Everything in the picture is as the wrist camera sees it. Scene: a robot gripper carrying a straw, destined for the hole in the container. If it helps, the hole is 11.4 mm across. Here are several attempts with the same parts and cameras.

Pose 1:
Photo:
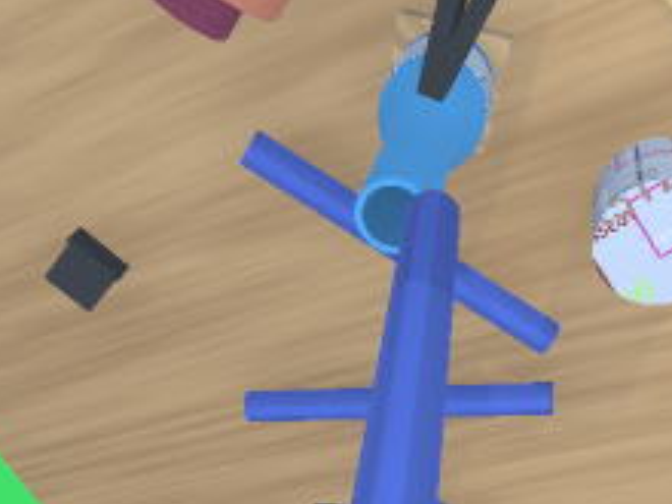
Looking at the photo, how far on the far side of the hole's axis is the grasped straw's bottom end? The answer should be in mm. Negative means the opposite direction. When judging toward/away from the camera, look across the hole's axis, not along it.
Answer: -4
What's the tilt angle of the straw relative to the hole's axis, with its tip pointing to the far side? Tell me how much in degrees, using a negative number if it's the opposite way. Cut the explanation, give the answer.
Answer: +2
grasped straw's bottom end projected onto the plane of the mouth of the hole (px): [435, 209]

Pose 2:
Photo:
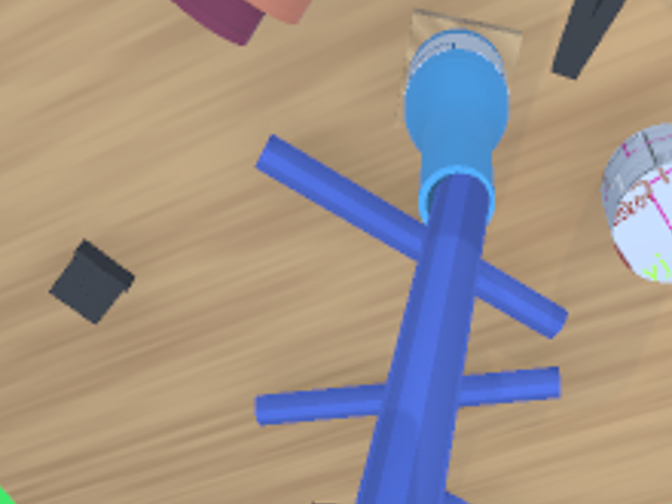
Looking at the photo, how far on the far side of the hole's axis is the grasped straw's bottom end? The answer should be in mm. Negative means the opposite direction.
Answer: -6
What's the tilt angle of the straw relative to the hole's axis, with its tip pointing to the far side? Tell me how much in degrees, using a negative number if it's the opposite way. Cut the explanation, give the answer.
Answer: -2
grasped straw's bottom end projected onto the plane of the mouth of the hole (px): [461, 172]

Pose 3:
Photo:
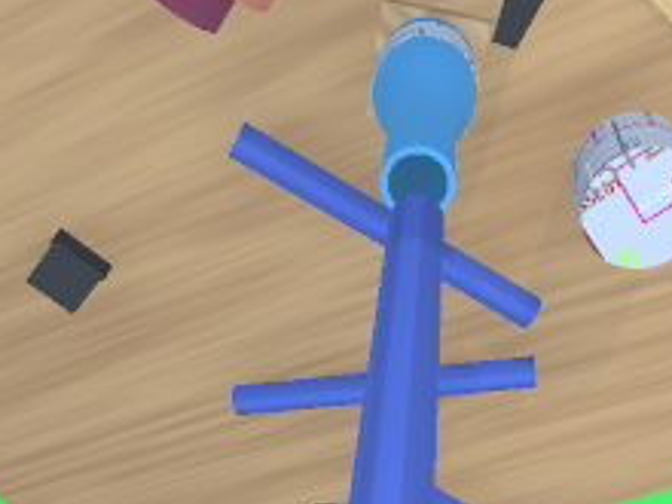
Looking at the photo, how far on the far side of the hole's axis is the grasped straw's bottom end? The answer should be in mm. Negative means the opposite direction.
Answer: 0
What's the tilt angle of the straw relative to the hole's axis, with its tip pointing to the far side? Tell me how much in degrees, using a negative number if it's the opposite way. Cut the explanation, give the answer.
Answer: 0
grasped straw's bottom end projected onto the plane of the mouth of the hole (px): [419, 186]

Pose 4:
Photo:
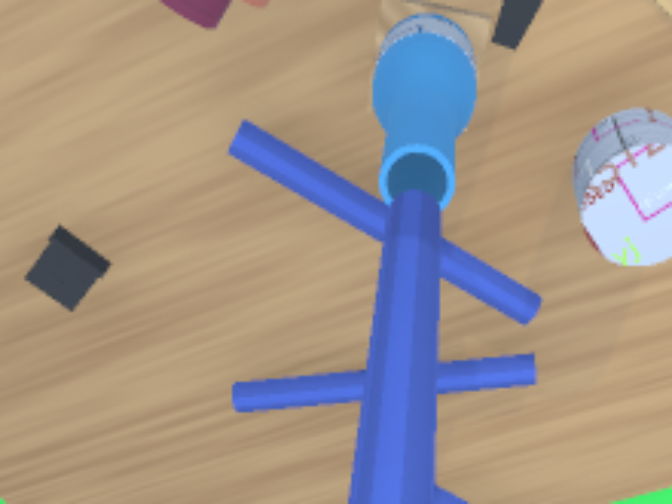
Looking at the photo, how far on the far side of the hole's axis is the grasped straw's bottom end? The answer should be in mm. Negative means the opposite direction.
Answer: 0
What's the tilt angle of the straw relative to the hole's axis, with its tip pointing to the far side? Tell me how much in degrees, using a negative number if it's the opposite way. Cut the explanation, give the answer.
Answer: 0
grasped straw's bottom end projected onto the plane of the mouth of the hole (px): [417, 182]

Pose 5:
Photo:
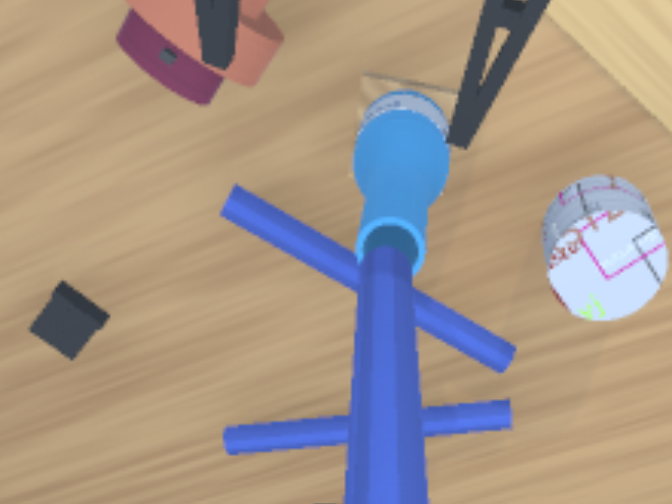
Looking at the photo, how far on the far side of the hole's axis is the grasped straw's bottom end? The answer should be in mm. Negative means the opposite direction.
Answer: -6
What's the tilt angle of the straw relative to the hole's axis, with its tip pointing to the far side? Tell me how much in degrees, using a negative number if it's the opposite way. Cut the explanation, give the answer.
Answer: +6
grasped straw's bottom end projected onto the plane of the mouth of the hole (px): [391, 223]

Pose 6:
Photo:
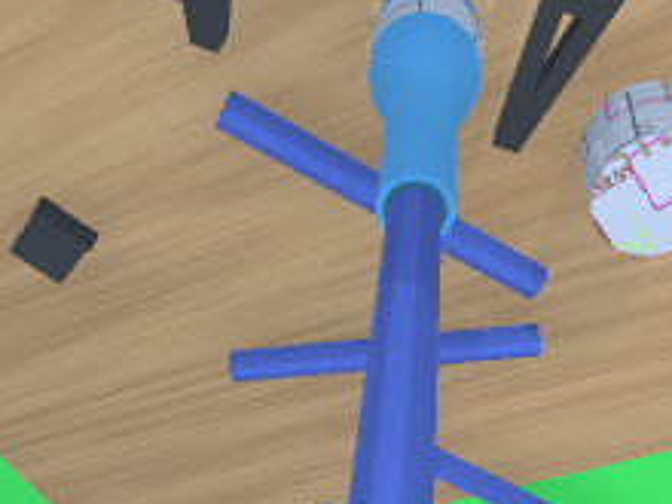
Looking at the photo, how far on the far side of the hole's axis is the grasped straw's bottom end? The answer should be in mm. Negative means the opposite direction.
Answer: 0
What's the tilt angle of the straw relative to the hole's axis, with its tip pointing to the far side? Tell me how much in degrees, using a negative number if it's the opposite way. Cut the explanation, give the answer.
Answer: +8
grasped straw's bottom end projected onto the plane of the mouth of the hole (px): [414, 208]

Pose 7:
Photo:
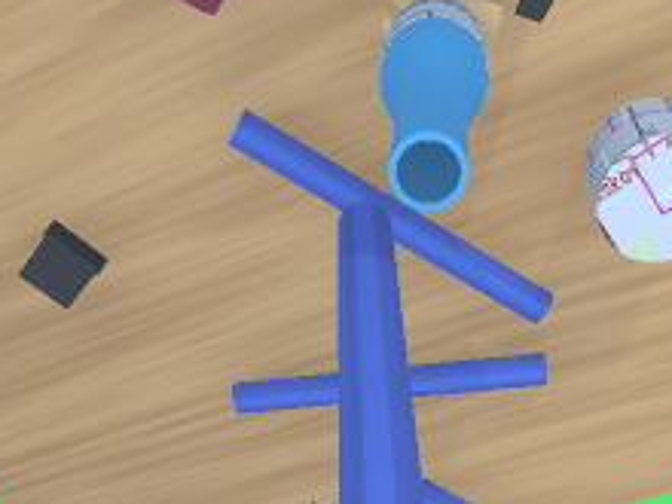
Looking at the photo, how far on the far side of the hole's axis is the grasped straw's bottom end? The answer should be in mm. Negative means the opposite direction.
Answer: +8
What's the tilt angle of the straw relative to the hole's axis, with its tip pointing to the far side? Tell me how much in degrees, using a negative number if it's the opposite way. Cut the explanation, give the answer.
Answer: +2
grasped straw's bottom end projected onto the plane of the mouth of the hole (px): [368, 209]

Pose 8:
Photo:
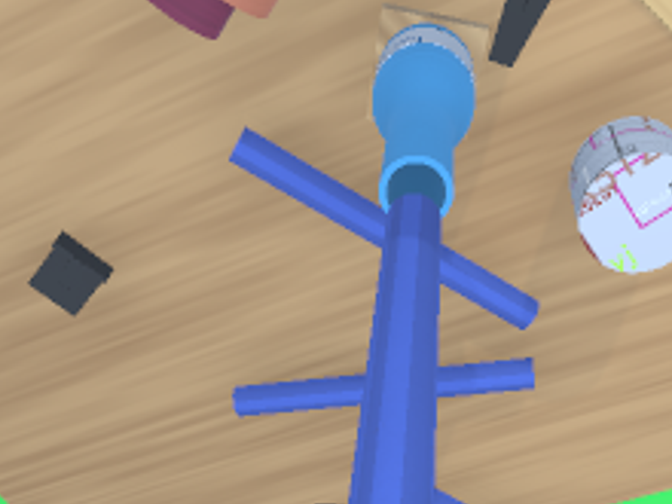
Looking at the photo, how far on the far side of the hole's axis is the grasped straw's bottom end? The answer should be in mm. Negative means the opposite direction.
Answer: -2
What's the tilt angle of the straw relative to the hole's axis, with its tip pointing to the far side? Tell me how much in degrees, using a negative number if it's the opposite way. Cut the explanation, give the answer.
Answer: 0
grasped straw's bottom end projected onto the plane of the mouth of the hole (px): [417, 182]
